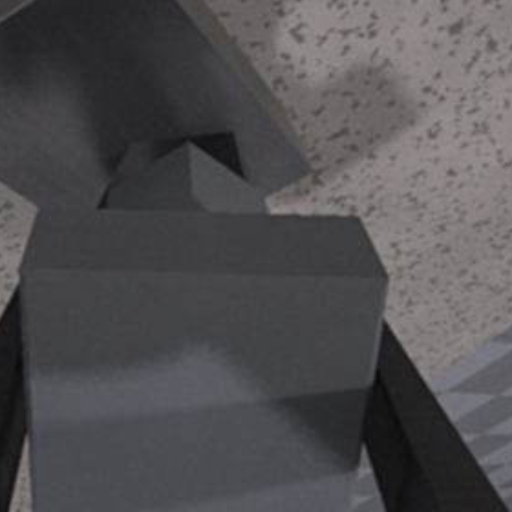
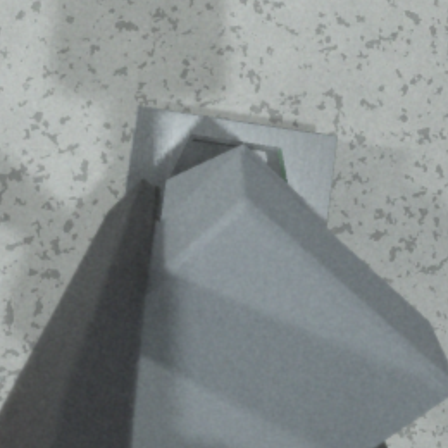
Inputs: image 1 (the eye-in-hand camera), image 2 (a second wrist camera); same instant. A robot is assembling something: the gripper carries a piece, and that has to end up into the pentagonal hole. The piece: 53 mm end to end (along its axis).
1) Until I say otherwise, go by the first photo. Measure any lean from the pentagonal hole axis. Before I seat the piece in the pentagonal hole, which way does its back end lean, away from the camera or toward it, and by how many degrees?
Toward the camera, by 26 degrees.
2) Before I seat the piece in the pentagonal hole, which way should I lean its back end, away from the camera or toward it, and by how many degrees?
Away from the camera, by 26 degrees.
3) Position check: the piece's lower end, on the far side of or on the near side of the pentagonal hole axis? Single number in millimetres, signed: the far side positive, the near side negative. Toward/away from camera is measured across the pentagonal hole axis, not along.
-0.4
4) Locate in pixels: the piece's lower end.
[185, 214]
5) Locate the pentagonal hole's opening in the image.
[177, 185]
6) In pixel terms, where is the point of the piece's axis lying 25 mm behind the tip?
[189, 290]
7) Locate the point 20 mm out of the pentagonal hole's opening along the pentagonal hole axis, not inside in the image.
[202, 265]
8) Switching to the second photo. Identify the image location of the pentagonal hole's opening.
[227, 204]
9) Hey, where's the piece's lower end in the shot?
[231, 208]
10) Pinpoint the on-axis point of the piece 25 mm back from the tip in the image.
[235, 276]
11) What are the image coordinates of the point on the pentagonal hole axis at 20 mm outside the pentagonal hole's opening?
[239, 211]
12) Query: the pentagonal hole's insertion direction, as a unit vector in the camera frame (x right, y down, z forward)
[-0.08, 0.11, 0.99]
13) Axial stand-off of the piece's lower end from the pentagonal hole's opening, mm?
7.8 mm
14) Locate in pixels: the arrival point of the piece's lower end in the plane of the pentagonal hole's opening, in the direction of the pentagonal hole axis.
[227, 206]
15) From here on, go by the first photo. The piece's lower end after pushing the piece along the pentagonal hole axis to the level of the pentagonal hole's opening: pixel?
[176, 184]
